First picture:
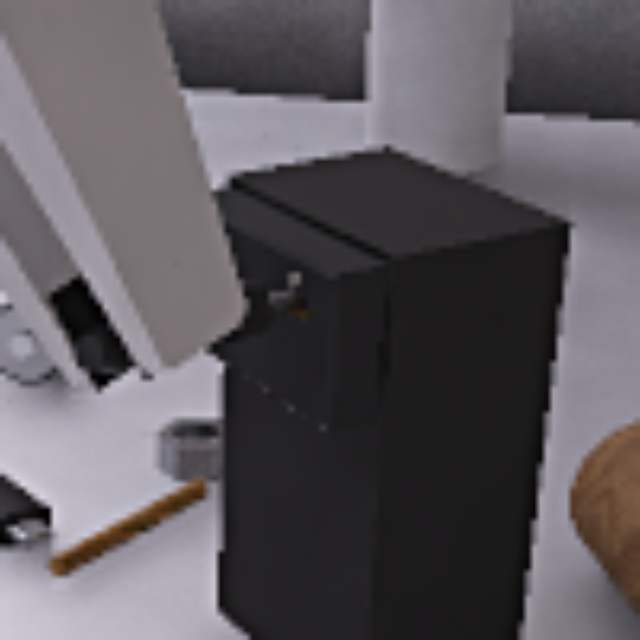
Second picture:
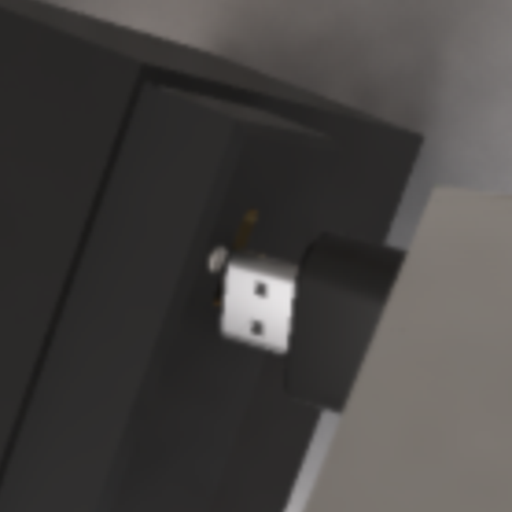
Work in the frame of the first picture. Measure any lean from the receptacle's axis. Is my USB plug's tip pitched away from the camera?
Yes.
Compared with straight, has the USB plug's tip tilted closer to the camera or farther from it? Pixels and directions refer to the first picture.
Farther from the camera.
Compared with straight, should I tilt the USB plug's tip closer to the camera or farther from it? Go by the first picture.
Closer to the camera.
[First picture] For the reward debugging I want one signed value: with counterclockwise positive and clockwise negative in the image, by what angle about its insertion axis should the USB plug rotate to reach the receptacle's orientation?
-23°
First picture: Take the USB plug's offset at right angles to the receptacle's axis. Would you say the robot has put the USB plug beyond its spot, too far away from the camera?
Yes
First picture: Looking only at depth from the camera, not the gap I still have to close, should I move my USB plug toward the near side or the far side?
Toward the near side.
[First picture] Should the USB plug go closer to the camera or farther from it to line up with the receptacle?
Closer
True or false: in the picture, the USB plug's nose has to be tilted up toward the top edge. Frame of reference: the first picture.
False
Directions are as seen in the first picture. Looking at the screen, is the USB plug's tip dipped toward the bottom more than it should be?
No
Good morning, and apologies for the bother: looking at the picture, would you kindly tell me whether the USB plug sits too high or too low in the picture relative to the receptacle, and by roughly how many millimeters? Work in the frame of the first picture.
Too high, by 1.2 mm
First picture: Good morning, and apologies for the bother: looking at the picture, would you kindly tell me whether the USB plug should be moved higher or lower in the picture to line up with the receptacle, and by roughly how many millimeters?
Lower, by 1.2 mm
